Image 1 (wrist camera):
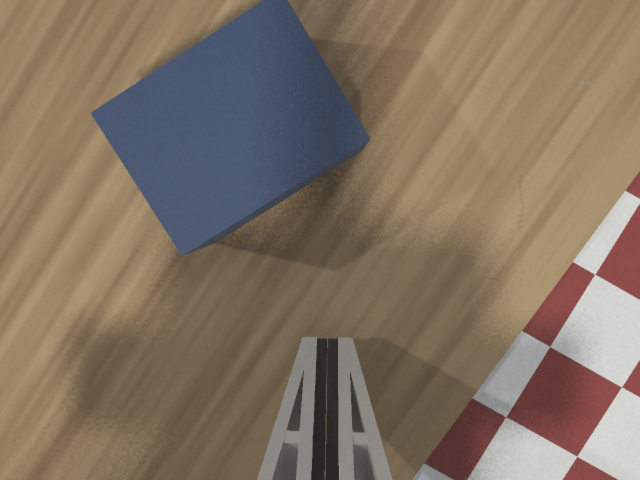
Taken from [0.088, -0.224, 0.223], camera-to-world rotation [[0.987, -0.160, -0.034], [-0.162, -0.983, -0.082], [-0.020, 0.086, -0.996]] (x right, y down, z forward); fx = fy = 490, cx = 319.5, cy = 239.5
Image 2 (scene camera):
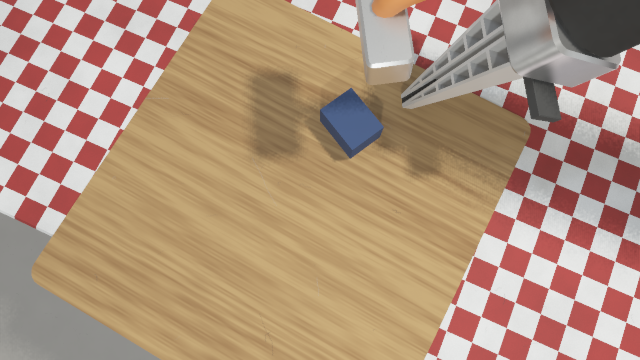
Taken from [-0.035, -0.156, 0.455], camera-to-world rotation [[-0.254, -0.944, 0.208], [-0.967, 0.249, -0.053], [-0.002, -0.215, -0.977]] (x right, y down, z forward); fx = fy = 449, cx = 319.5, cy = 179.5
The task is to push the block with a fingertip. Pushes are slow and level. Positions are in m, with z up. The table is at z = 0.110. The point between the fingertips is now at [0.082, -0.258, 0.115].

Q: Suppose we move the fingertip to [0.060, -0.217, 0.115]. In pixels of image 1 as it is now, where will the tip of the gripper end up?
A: [199, 187]

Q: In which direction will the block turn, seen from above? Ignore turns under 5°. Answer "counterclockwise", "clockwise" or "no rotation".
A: clockwise
